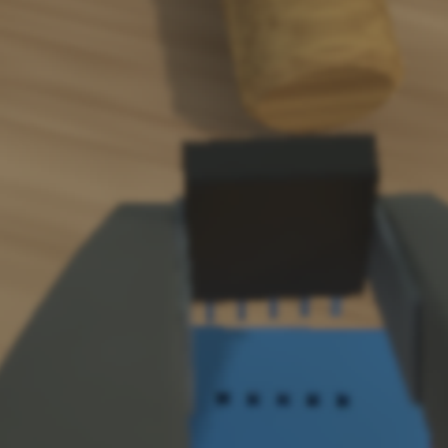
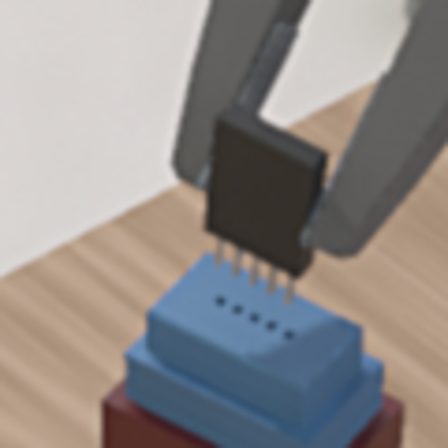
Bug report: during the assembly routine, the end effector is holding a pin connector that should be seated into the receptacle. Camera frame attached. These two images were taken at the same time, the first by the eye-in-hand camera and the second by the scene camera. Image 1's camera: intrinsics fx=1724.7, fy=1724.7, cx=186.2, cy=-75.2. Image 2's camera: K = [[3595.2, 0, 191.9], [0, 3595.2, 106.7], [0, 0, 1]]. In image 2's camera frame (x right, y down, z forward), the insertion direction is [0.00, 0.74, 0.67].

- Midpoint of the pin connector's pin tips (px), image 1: (273, 315)
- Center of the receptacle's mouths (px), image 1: (283, 399)
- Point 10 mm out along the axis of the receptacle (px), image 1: (298, 350)
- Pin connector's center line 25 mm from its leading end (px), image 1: (279, 162)
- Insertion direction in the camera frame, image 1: [-0.07, 0.61, 0.79]
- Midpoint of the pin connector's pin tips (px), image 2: (253, 283)
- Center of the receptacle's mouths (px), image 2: (254, 317)
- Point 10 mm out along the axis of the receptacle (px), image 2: (255, 259)
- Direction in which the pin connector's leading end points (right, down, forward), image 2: [-0.07, 0.71, 0.70]
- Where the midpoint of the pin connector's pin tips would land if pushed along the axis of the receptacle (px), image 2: (252, 338)
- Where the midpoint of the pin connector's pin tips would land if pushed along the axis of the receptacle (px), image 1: (260, 362)
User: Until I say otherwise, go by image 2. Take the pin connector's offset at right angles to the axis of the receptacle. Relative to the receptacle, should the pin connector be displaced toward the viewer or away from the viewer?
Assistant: Away from the viewer
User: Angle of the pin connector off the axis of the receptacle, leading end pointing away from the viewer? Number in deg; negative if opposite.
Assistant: 3
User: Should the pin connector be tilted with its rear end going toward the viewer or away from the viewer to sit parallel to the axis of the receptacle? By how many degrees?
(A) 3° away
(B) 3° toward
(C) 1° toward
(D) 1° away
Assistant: A
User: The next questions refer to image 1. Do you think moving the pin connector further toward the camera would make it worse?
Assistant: No
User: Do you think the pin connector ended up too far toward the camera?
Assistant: No
